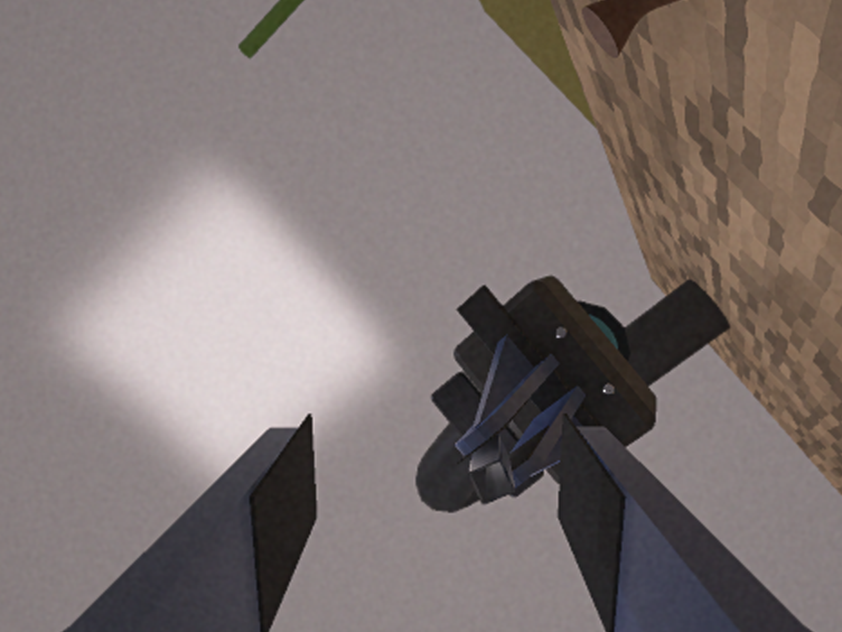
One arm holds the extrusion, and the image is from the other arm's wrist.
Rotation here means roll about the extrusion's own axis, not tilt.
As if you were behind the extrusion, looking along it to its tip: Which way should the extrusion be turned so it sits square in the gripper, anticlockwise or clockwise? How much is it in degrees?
clockwise, 15.0°

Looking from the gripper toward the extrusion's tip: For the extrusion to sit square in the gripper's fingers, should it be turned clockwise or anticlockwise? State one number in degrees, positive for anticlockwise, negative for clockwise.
-15.0

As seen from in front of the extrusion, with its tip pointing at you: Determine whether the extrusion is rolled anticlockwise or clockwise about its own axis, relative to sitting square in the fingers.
clockwise

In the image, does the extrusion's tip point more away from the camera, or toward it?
toward
